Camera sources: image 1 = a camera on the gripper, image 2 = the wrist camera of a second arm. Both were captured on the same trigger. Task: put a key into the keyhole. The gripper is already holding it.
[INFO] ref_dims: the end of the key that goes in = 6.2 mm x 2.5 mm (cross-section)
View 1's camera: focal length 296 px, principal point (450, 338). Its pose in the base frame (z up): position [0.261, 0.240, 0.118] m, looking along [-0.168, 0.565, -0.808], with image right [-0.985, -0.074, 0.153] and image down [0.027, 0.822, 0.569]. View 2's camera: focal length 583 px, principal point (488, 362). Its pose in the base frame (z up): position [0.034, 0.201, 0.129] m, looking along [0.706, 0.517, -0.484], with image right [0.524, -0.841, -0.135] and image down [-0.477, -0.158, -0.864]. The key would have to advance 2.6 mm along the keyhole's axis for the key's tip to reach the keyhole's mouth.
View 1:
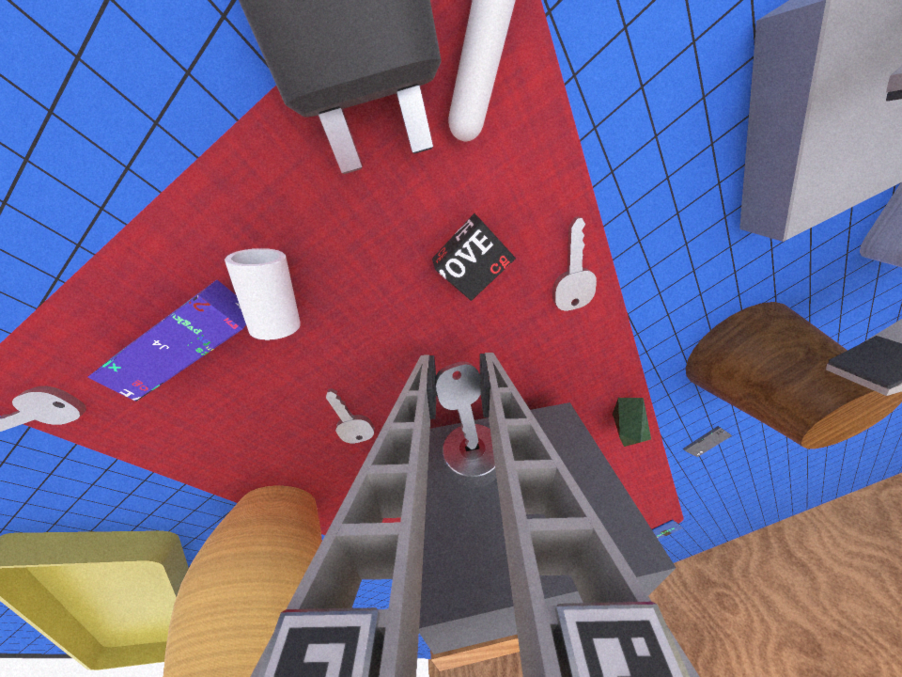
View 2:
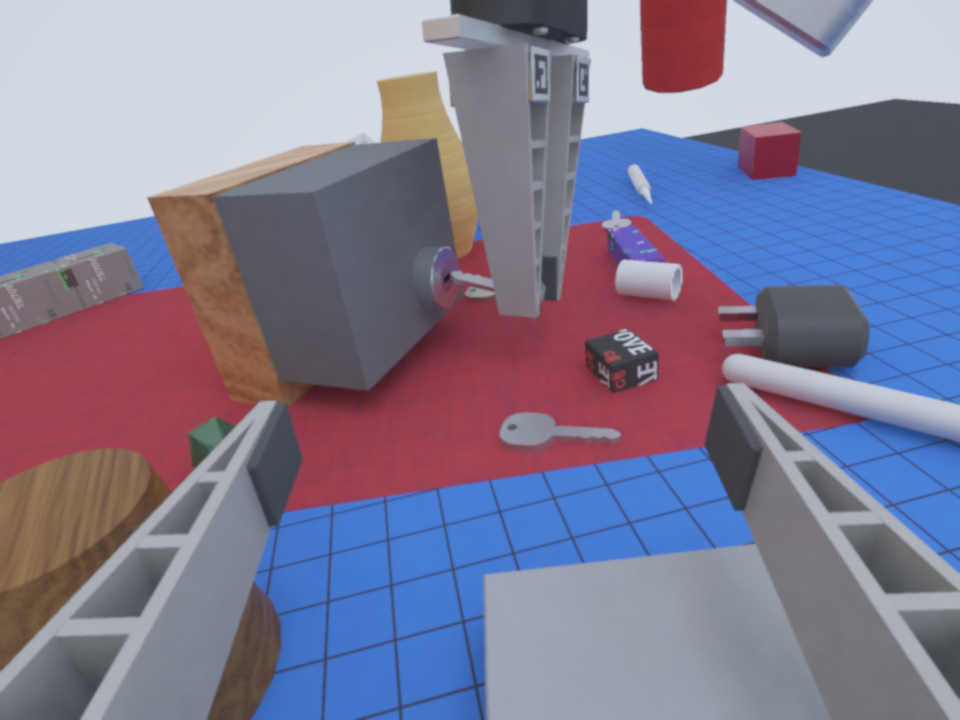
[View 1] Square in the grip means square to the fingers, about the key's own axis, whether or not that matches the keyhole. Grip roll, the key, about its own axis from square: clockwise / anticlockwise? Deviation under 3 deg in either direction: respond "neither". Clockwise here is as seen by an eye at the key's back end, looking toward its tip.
Anticlockwise
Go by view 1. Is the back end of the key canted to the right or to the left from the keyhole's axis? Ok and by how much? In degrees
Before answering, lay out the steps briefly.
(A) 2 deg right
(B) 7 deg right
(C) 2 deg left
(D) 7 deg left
Tip at (472, 447)
30 mm back along its center line: (459, 392)
If it were straight, that would be at (468, 402)
The difference has a component of 8.4 px to the left
At about 2.42 px/mm, that's 8.4 / 2.42 = 3.5 mm
Its back end leans asin(3.5 / 30) = 7° that way, so its tip points to the right
So: D
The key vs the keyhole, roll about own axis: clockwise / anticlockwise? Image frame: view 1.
Anticlockwise
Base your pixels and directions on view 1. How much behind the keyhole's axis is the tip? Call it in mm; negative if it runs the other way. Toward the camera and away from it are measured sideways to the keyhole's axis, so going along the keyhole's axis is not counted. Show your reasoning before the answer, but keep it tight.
View 1: tip at (472, 447), keyhole at (472, 447)
View 2: tip at (451, 275), keyhole at (446, 278)
Let g be the gap along the axis, d the offset away from view 1's camera, and s the offset to the right in view 1
s ≈ 0.1 mm
In view 1 it looks 0.2 mm out along the axis: 0.56 g + 0.83 d = 0.2
In view 2 it looks 2.1 mm out along the axis: 0.89 g + 0.12 d - 0.45 s = 2.1
Solving: g = 2.6 mm, d = -1.5 mm
So: -1.5
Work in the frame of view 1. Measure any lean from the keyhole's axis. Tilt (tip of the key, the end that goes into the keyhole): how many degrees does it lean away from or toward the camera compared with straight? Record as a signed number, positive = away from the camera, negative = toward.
-14°
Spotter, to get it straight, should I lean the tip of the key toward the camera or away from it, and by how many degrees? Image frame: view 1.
Away from the camera, 14°
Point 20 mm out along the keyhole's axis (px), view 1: (470, 420)
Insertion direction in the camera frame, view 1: [0.09, 0.81, 0.58]
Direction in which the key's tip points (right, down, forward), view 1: [0.21, 0.91, 0.36]
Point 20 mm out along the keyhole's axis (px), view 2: (487, 279)
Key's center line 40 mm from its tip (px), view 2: (537, 296)
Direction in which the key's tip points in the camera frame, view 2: [-0.95, -0.26, 0.19]
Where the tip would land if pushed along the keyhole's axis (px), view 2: (446, 275)
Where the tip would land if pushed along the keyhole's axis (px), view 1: (472, 450)
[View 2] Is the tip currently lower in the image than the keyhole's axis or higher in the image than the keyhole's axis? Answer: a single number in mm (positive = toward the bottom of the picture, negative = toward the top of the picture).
-1.4
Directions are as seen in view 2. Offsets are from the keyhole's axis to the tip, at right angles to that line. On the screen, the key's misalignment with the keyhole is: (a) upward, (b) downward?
(a) upward
